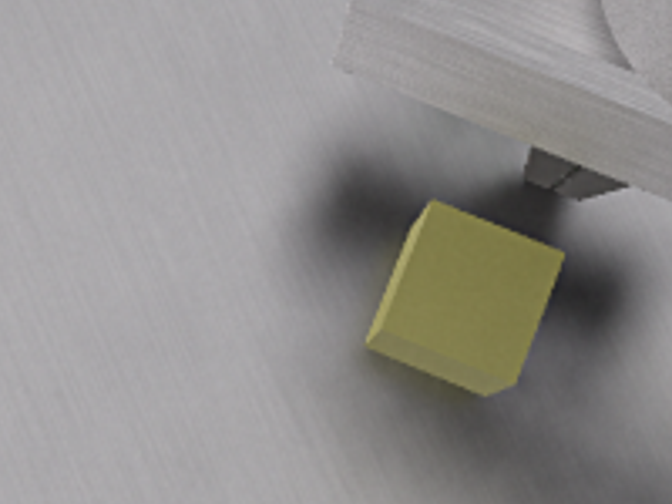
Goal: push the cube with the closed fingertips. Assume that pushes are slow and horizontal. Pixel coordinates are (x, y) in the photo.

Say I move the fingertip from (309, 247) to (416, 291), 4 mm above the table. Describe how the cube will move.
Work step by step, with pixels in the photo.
In the photo, it goes mostly right.
The center of mass is at (460, 301). Projected to the push's height, it's at (451, 308).
The push's line passes through the center of mass.
Pushing right, through the center of mass, slides it with almost no turn.
Answer: It slides along with almost no turn.
